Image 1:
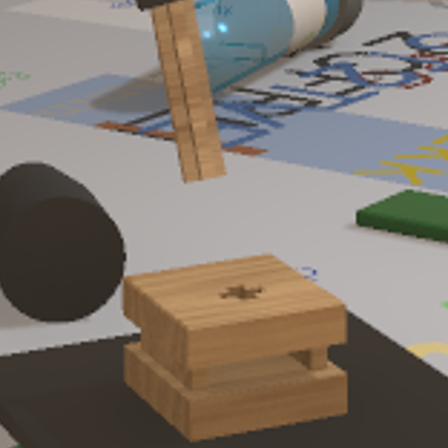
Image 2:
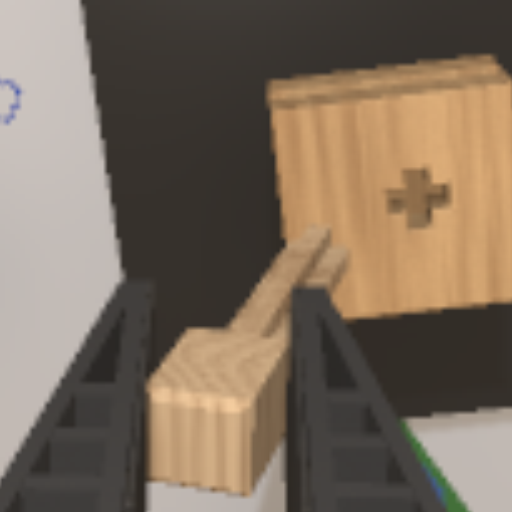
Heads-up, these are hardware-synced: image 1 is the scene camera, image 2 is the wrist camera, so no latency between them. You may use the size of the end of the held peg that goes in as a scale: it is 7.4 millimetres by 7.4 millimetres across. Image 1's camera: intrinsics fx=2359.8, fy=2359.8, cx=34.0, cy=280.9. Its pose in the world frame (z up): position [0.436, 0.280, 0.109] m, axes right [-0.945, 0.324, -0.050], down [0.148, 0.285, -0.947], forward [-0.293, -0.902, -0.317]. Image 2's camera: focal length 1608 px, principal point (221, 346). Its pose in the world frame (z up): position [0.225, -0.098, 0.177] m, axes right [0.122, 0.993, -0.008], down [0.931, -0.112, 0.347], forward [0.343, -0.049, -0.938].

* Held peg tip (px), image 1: (205, 179)
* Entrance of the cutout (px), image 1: (240, 291)
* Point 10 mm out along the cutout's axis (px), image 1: (239, 237)
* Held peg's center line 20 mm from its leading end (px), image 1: (183, 68)
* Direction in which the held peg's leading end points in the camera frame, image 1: [0.19, 0.98, 0.06]
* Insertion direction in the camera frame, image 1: [0.05, 0.95, 0.32]
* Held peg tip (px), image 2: (319, 253)
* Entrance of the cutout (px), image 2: (418, 200)
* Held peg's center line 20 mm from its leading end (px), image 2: (276, 320)
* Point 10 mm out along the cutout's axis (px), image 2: (427, 221)
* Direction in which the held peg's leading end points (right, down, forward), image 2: [0.29, -0.42, 0.86]
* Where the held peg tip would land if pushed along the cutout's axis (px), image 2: (312, 215)
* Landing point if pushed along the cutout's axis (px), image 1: (207, 269)
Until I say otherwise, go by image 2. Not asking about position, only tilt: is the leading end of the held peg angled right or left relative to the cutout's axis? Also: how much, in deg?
17 deg right
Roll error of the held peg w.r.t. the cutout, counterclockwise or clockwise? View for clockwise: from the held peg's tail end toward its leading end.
Clockwise
